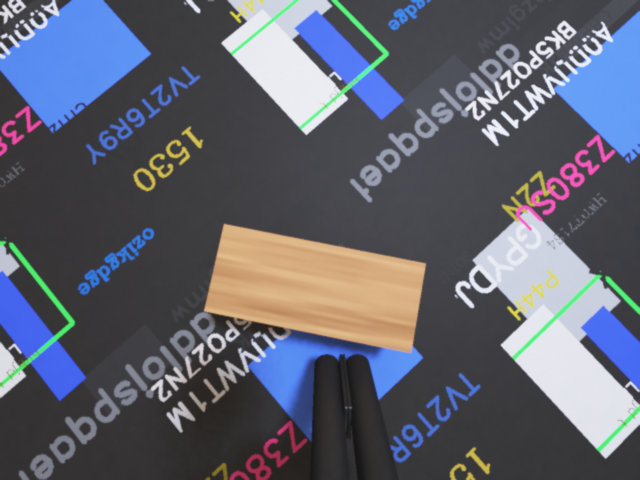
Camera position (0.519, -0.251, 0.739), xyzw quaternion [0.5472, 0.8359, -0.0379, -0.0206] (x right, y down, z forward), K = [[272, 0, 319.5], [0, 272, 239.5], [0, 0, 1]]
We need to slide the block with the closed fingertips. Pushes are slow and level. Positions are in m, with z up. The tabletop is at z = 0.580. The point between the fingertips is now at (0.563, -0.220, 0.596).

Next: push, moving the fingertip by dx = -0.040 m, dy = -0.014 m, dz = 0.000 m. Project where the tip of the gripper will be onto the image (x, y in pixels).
(347, 282)

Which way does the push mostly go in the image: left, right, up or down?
up

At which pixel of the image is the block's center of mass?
(316, 284)

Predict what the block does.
It slides, and turns counterclockwise by about 30° (seen from above).

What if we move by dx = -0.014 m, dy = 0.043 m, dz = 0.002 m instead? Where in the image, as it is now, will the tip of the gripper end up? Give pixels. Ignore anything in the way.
(432, 377)

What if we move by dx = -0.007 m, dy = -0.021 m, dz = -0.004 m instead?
(308, 334)
